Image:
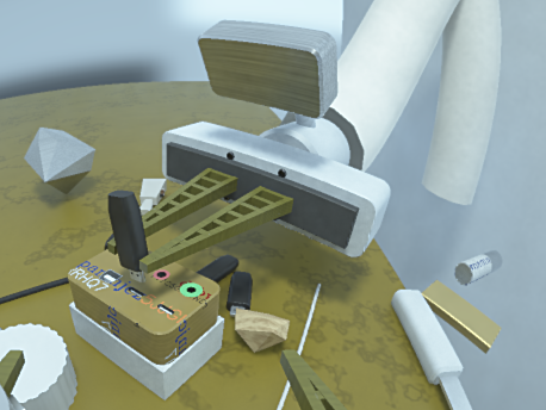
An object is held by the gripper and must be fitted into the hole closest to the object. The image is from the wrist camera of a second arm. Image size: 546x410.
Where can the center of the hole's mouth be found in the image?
(135, 291)
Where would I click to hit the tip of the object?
(138, 279)
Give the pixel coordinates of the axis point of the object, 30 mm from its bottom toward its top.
(124, 214)
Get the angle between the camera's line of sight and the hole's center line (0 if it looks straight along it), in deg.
51.5 degrees
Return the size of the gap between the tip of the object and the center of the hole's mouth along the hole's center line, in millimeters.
7.9 mm
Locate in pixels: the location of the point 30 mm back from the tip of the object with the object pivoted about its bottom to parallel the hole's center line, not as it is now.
(132, 217)
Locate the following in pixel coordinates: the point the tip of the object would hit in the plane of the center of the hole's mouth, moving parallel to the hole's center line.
(139, 293)
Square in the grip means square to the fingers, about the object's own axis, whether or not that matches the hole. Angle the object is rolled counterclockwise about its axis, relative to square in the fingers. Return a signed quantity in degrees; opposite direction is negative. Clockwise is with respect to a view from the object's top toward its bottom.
0.0
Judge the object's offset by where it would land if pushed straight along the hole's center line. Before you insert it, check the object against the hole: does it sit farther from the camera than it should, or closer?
Closer
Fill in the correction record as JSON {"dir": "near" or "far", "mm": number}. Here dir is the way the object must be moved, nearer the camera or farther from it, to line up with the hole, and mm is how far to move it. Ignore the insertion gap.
{"dir": "far", "mm": 1.7}
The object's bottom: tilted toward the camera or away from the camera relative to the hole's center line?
Toward
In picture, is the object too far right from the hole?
Yes
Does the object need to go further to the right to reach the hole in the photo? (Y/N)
N
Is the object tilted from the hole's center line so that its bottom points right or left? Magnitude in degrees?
Right, 5.2 degrees
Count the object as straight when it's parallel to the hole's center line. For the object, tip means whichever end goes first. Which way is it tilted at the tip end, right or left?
right
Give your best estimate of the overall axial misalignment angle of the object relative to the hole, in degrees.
8.1 degrees
